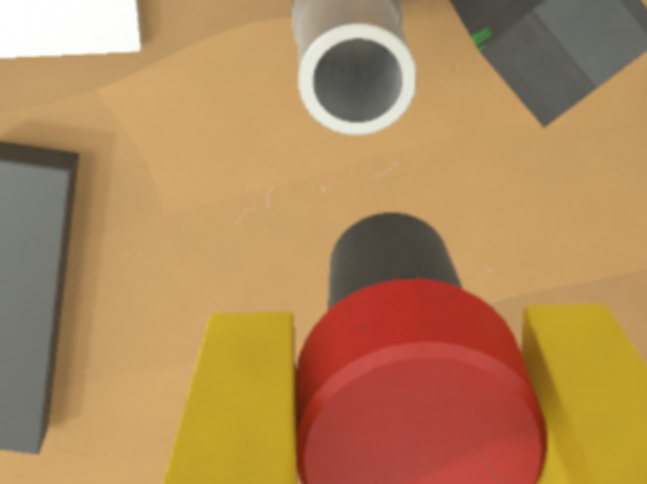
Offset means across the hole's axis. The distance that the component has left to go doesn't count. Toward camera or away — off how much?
1 mm away from the camera.

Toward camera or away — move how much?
1 mm toward the camera.
